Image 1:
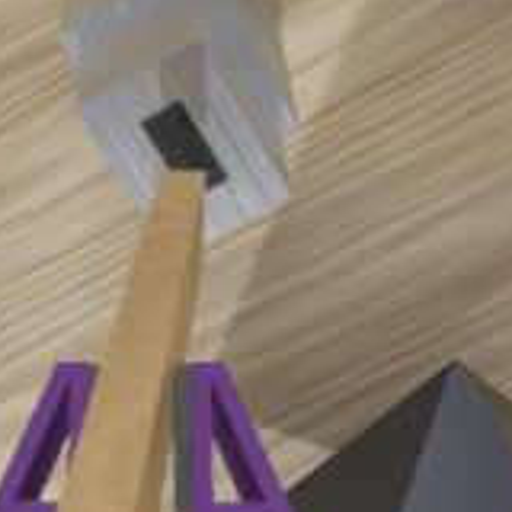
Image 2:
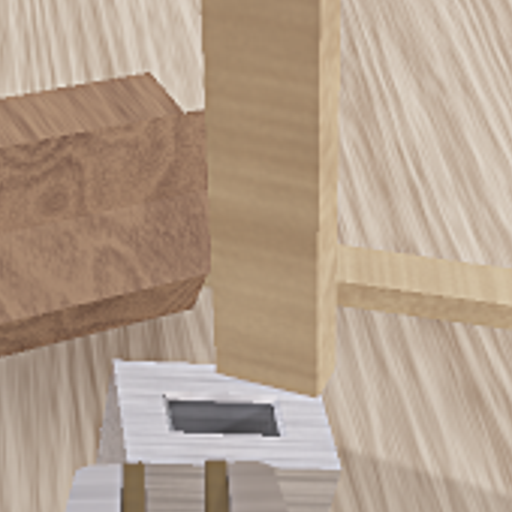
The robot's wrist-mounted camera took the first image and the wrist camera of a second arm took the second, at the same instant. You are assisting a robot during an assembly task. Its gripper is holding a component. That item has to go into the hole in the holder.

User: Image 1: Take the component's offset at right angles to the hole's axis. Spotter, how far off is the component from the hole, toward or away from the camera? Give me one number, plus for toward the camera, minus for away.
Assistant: -4.4 mm

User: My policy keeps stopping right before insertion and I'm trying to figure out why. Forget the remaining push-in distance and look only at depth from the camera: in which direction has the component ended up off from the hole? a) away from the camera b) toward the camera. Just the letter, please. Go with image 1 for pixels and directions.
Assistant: a

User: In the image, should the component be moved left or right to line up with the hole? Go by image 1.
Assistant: Right

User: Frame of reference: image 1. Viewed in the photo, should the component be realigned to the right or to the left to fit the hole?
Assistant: Right

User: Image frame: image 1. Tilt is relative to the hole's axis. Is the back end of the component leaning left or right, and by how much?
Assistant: Left, 5°

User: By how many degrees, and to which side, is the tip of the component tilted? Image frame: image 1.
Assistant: 5° to the right

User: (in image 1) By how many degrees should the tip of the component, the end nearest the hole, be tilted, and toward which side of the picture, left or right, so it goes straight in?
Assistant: 5° to the left

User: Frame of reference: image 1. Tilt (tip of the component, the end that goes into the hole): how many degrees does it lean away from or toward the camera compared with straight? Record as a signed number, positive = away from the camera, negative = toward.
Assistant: 10°

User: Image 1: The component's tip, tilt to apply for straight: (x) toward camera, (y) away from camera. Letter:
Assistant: x

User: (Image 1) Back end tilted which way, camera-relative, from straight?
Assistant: Toward the camera.

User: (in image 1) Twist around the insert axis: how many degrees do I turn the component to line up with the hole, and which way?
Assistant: 31°, counterclockwise
